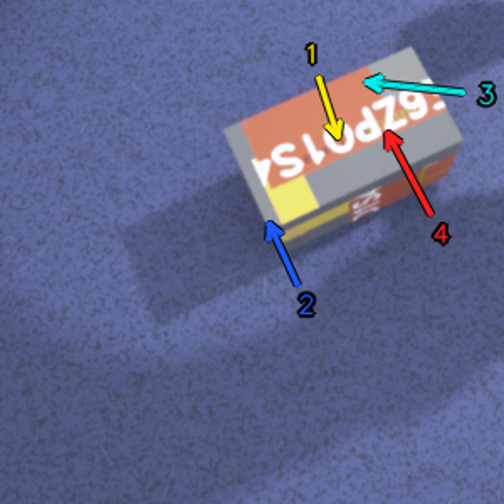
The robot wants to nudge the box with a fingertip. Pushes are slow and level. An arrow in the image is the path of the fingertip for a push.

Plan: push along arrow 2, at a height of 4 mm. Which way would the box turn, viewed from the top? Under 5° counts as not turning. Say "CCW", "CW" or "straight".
CW
